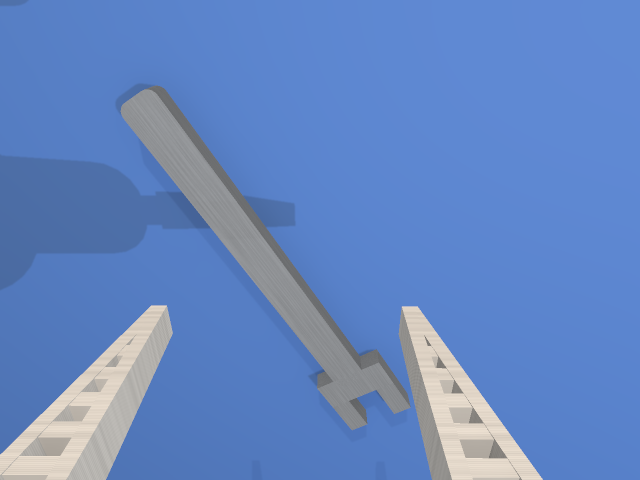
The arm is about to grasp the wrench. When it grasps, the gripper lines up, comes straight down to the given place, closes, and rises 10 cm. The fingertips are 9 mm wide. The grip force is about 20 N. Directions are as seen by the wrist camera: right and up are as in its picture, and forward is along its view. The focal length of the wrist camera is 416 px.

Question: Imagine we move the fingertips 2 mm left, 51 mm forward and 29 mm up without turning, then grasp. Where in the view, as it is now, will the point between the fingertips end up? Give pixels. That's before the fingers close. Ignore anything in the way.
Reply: (291, 220)

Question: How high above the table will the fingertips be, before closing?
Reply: 6 mm

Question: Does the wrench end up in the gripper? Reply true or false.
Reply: false
